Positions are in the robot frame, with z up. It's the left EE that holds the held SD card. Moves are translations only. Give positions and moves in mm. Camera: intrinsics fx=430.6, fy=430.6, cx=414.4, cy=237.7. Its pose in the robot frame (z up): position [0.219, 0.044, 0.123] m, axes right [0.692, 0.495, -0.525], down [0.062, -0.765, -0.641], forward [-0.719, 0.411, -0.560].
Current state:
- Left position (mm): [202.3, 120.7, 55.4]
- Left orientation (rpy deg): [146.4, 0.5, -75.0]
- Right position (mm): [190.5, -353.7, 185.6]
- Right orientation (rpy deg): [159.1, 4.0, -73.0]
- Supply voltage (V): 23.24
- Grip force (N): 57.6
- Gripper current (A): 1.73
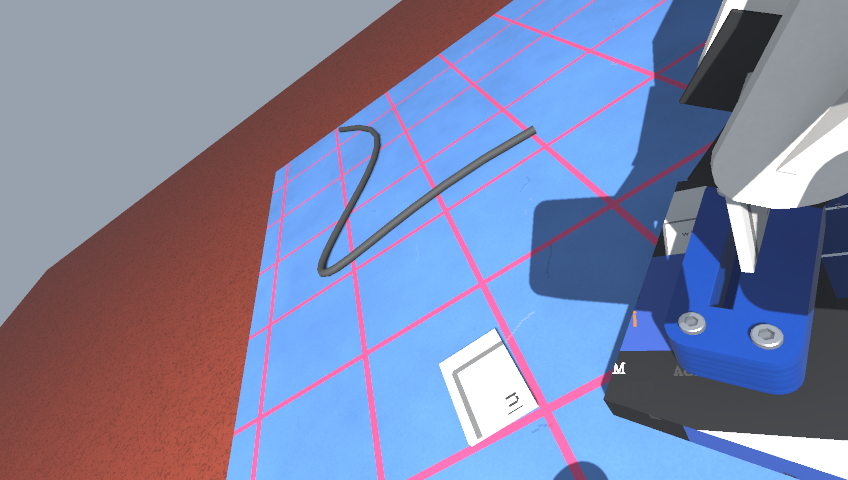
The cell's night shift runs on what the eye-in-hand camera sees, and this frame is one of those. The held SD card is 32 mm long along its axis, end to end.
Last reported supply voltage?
23.24 V
